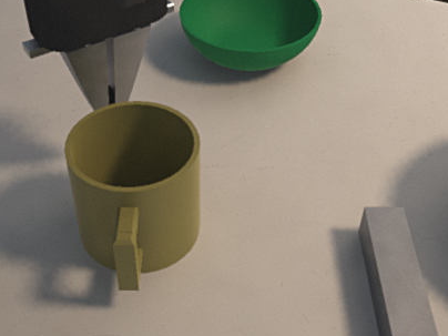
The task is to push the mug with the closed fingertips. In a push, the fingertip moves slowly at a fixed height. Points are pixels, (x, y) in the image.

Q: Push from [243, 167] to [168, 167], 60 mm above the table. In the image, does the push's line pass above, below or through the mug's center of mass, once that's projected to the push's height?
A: Through it

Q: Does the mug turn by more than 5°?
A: No.
